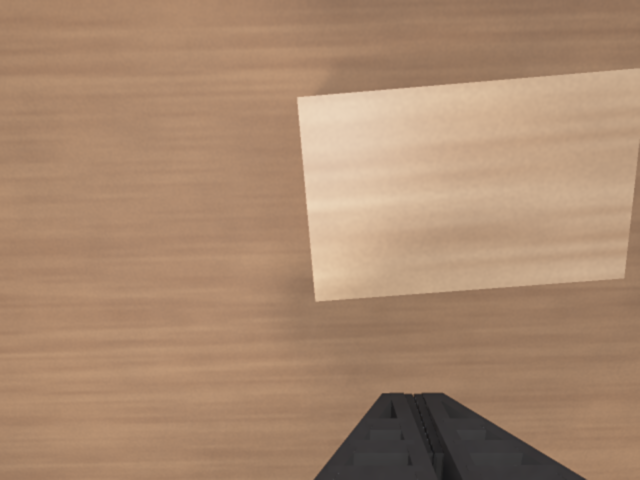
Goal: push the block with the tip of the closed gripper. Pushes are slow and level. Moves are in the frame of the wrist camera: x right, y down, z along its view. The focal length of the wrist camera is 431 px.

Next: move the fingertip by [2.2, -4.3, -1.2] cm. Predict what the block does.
It slides, and turns counterclockwise by about 15° (seen from above).

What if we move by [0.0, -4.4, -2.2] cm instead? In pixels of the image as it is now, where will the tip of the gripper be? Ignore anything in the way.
[437, 221]

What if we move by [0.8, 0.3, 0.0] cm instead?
[445, 428]

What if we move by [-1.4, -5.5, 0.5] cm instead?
[349, 179]

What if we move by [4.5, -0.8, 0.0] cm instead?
[605, 384]
